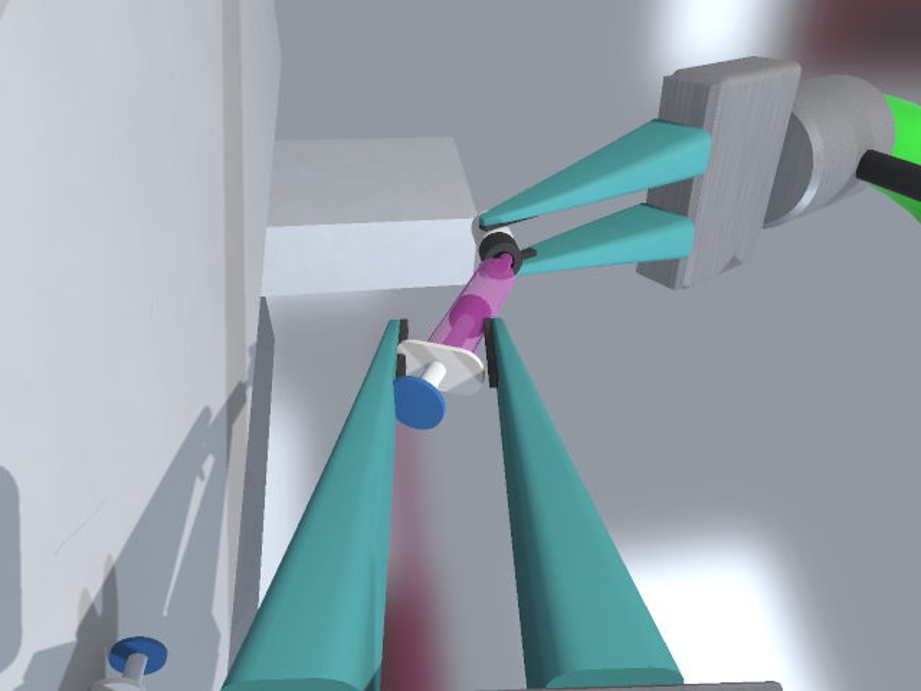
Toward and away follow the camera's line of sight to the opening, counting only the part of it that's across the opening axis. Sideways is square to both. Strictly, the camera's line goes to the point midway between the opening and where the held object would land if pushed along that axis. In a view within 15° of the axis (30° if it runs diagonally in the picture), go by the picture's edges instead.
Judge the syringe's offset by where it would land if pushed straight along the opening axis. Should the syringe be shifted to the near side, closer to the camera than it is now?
No
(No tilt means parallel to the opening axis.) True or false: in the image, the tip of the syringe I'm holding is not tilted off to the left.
True
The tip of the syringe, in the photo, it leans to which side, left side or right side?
right
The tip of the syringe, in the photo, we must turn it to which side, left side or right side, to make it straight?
left
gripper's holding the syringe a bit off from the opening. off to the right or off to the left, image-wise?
to the right
